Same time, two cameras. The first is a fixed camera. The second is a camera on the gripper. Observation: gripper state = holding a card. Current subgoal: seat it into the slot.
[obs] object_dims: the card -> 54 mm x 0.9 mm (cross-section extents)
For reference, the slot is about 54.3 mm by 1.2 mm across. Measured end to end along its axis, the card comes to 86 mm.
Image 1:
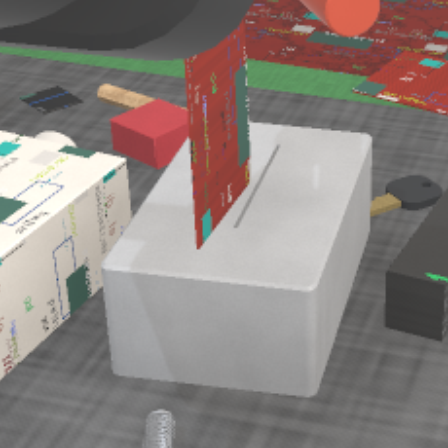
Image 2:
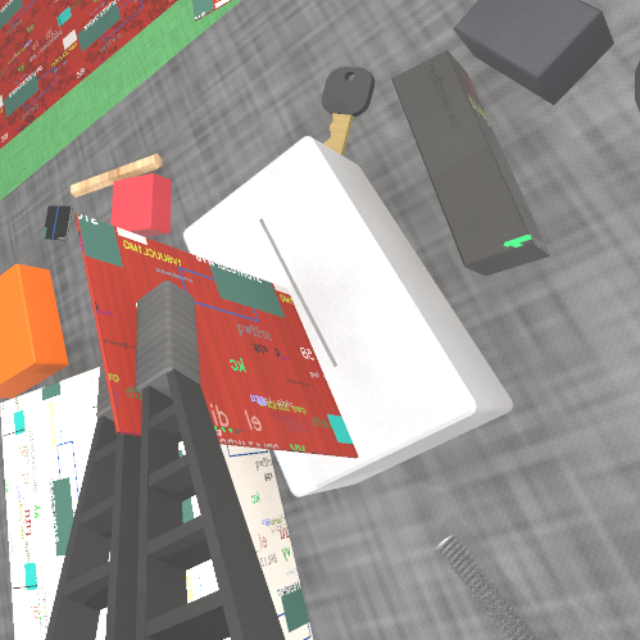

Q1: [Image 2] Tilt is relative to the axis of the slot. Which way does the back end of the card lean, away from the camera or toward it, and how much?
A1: Away from the camera, 7 degrees.

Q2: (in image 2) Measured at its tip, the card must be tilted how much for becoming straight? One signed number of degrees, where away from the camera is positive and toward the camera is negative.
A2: +7°

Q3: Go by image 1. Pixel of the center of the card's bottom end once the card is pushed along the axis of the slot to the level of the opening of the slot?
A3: (226, 224)

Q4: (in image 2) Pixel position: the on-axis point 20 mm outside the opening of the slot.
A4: (262, 279)

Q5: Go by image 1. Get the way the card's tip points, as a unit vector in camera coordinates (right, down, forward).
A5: [-0.02, 0.93, 0.36]

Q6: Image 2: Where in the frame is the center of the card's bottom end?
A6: (319, 365)

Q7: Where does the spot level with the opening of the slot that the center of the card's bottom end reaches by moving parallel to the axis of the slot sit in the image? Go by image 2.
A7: (325, 366)

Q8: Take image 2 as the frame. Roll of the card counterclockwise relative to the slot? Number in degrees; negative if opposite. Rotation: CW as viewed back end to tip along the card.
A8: 0

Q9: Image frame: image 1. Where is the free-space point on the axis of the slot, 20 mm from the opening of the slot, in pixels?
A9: (256, 127)

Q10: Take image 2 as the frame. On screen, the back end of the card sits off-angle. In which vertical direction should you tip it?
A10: Down

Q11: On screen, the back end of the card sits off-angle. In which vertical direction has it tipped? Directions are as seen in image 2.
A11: Up

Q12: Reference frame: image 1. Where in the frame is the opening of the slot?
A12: (258, 183)

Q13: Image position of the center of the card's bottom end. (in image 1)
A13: (226, 212)

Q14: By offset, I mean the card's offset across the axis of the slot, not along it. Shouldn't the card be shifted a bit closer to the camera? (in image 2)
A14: No

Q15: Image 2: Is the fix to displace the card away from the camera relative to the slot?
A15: Yes

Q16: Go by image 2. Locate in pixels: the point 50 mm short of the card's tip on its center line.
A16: (205, 337)

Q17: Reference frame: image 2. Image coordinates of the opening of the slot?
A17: (295, 287)

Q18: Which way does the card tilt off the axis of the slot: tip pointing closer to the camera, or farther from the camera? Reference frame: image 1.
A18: Closer
